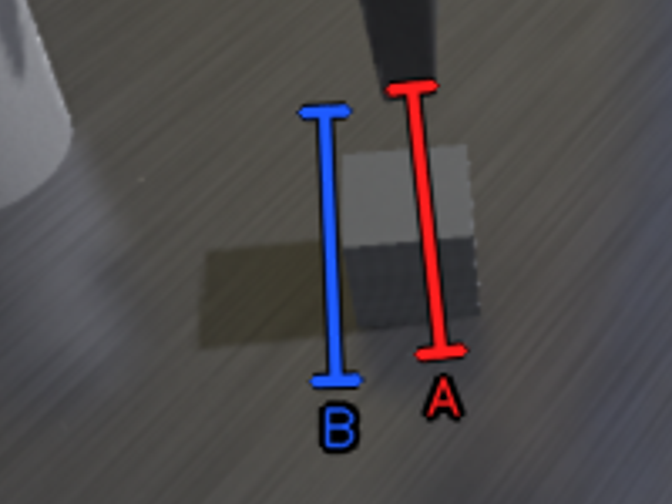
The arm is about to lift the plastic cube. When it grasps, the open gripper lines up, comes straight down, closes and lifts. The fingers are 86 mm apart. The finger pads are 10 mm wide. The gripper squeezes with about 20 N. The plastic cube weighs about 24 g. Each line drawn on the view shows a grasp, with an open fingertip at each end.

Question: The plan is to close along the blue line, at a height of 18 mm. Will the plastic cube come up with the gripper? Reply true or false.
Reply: false
